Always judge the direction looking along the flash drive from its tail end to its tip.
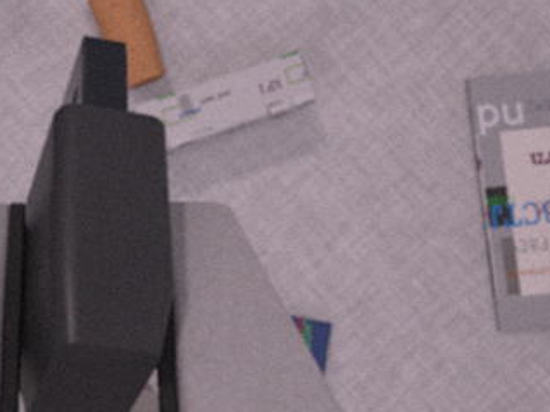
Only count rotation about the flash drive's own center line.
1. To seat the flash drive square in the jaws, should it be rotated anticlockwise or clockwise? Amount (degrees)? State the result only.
14 degrees anticlockwise
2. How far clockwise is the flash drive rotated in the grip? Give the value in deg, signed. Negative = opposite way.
14
